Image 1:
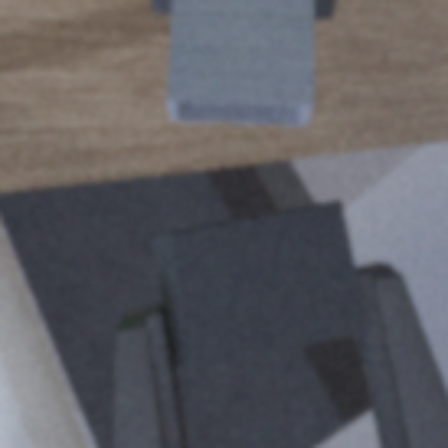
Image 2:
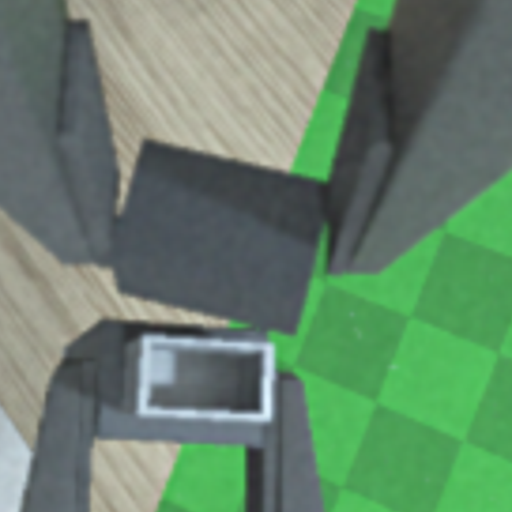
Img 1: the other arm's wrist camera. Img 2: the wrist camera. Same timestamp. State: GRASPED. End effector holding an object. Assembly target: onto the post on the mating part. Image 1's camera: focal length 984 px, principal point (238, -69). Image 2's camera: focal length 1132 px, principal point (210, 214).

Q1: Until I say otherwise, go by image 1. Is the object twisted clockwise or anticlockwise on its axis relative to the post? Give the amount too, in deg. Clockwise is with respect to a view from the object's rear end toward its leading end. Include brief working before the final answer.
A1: Across its leading end, its midline runs from (161, 234) to (323, 203)
Matched to the post, that would run from (160, 234) to (327, 202)
So it's rolled about 12° clockwise
Final answer: Clockwise, 12 degrees

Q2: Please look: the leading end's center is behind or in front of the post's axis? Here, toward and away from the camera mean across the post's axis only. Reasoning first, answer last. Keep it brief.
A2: Image 1: leading end at (244, 218), post at (239, 113)
Image 2: leading end at (220, 261), post at (207, 378)
Let g be the gap along the axis, d the offset away from image 1's camera, and s the offset to the right in image 1
s ≈ 1.0 mm
In image 1 it looks 12.8 mm out along the axis: 0.97 g + 0.26 d = 12.8
In image 2 it looks -13.1 mm across the axis (down is positive): -0.97 d - 0.24 s = -13.1
Solving: g = 9.6 mm, d = 13.3 mm
Final answer: Behind

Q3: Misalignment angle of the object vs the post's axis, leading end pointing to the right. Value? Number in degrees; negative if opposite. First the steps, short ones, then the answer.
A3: Leading end at (244, 218)
10 mm back along its center line: (259, 302)
If it were straight, that would be at (242, 304)
The difference has a component of 17.9 px to the right
At about 8.31 px/mm, that's 17.9 / 8.31 = 2.2 mm
Its rear end leans asin(2.2 / 10) = 13° that way, so its leading end points to the left
Final answer: -13

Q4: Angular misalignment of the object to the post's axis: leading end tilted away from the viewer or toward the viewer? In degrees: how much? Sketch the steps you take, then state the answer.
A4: If it were straight, the object would be seen about 81° from end-on
It's seen about 89° from end-on
Its rear end leans 89 - 81 = 8° away from the viewer, so its leading end points toward the viewer
Final answer: Toward, 8 degrees

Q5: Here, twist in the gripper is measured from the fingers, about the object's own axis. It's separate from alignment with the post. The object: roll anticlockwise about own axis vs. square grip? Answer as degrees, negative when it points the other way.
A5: -12
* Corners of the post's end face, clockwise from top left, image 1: (165, 99), (313, 104), (307, 125), (170, 121)
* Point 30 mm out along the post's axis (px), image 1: (230, 399)
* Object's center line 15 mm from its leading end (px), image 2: (222, 218)
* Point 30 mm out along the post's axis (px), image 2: (270, 365)
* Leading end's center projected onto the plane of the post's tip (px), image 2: (204, 271)
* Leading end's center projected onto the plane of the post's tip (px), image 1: (246, 141)
